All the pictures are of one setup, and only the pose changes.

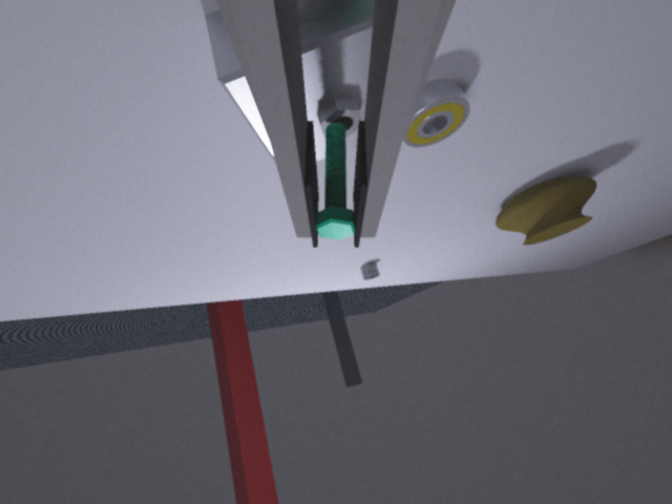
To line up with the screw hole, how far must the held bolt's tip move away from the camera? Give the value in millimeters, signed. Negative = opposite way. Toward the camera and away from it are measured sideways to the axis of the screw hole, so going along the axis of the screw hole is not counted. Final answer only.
2.5
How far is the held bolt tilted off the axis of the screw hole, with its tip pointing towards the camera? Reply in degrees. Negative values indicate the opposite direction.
-9
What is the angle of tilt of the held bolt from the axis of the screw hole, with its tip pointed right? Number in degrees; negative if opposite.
13
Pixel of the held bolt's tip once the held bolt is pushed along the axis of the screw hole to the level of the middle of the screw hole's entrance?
(333, 123)

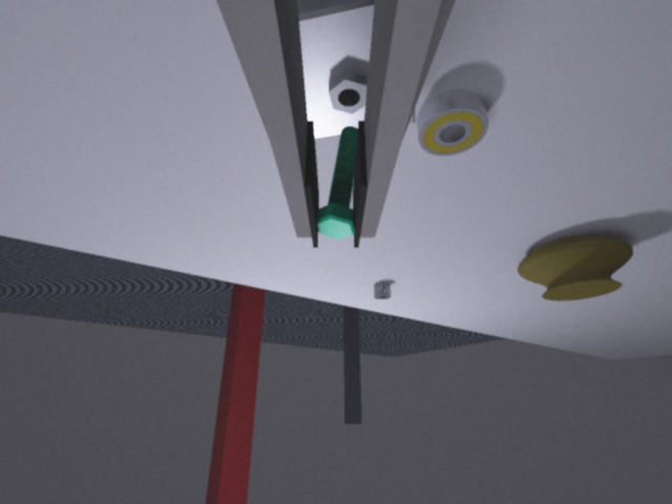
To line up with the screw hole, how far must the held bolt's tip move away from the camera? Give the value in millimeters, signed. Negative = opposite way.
4.0
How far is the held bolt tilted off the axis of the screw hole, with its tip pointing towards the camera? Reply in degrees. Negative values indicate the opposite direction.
-4
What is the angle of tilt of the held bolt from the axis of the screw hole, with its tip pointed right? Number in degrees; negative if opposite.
8
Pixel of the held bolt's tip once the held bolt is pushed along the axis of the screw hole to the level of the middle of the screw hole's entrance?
(349, 90)

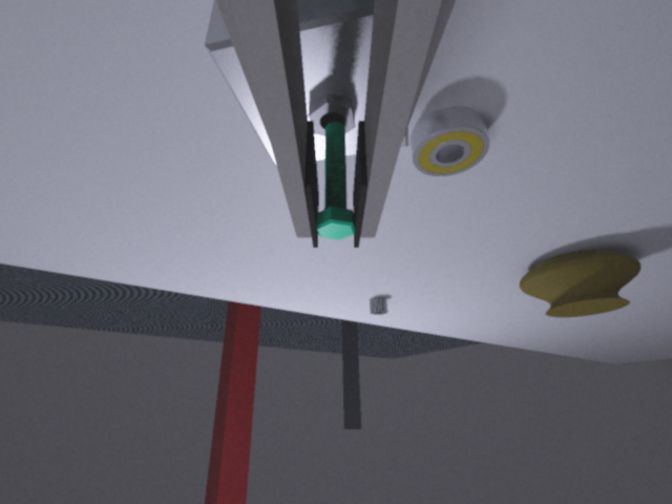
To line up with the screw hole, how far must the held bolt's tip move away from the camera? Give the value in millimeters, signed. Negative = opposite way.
-3.4
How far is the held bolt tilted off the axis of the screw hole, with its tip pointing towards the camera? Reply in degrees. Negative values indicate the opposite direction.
1
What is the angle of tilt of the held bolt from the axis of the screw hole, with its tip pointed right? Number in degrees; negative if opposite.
1
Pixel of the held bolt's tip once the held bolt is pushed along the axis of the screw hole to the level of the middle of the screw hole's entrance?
(335, 128)

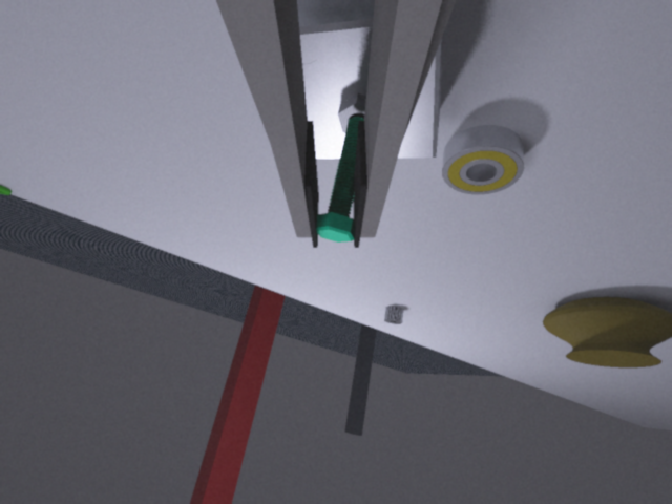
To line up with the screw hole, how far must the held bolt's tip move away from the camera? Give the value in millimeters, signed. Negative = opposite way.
3.6
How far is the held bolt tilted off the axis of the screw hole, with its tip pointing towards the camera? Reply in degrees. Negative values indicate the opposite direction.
10
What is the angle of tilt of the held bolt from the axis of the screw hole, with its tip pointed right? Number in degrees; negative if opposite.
0
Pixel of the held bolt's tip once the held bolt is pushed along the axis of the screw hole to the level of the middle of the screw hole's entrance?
(360, 115)

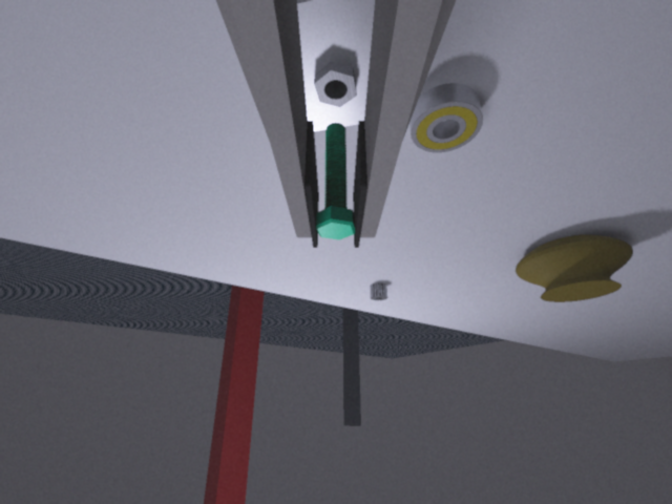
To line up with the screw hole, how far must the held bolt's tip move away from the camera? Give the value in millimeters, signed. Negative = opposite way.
0.0
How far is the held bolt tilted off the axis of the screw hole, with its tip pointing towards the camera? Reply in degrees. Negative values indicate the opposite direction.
0
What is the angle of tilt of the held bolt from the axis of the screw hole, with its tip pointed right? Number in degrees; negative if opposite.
0
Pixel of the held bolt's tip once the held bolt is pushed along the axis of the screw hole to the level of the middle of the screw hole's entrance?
(335, 90)
